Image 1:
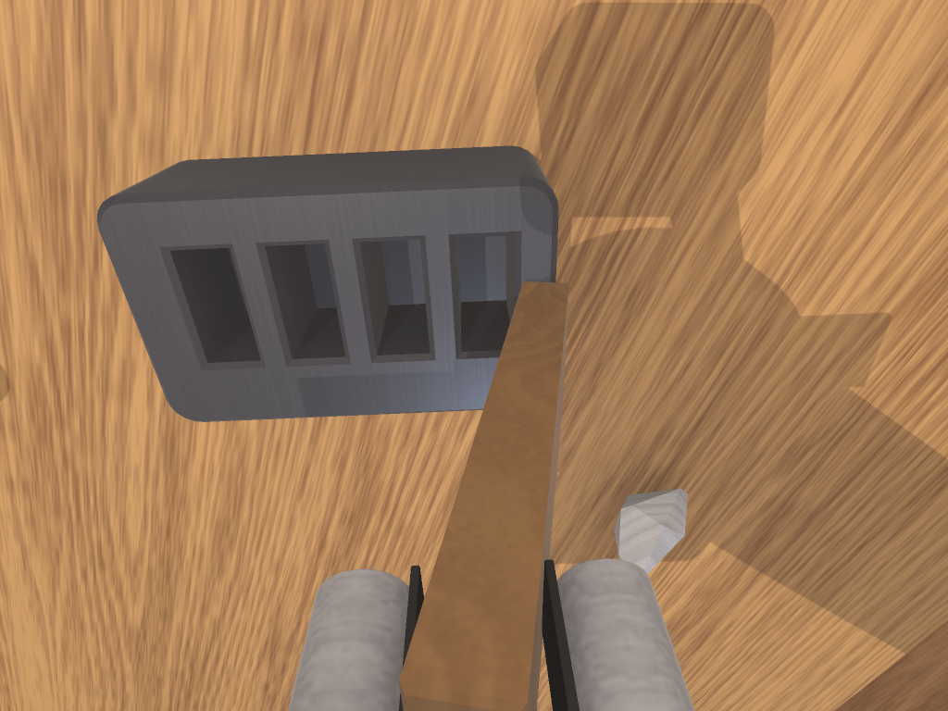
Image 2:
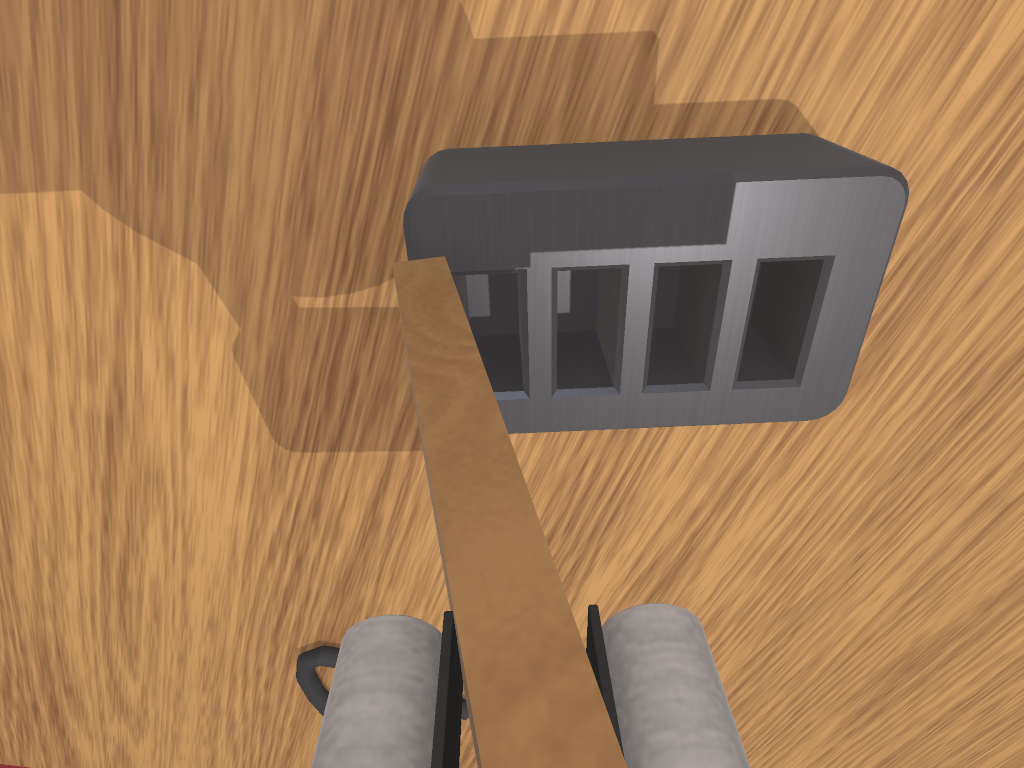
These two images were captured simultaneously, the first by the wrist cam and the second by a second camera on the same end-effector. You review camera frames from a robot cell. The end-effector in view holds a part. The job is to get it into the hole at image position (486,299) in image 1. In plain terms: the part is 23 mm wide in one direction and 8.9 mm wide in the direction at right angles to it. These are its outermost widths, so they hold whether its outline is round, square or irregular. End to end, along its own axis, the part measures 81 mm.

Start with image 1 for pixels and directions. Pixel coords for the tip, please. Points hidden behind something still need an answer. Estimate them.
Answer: [544, 334]
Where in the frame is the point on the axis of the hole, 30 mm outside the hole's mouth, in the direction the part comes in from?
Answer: [495, 382]
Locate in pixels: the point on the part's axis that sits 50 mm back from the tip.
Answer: [515, 506]
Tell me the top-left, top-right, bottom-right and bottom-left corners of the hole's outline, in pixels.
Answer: [454, 239], [515, 237], [515, 352], [461, 354]
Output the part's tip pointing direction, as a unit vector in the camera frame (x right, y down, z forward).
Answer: [0.19, -0.45, 0.87]
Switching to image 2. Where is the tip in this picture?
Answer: [425, 317]
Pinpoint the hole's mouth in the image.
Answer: [491, 339]
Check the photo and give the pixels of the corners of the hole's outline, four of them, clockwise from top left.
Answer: [455, 278], [520, 275], [523, 394], [466, 396]
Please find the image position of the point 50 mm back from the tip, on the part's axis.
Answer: [478, 532]
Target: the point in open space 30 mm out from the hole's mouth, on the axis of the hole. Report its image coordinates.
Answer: [491, 436]
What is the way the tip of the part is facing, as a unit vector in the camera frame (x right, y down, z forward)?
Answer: [-0.23, -0.57, 0.79]
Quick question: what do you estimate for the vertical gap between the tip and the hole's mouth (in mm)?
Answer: 3.3 mm
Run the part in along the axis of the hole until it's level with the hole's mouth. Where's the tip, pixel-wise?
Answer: [427, 309]
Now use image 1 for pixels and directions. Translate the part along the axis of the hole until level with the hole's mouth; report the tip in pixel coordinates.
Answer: [542, 326]
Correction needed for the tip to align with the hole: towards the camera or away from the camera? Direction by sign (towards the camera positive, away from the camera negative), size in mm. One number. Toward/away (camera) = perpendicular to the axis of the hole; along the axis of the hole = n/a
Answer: 8.8
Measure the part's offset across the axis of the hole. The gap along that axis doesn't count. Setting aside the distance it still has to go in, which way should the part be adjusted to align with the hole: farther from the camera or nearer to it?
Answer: Nearer
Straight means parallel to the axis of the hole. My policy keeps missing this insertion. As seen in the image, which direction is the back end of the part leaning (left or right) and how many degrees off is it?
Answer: Left, 11 degrees
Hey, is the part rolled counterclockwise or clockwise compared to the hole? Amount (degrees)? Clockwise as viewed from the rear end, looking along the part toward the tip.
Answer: 0°
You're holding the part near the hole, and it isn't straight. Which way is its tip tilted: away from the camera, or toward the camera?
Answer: away
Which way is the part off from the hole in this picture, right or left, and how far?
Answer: Right, 10.1 mm
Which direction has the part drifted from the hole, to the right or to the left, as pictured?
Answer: It has drifted to the right.
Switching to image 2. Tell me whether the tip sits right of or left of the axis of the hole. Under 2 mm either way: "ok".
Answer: left
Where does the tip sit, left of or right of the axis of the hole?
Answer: left
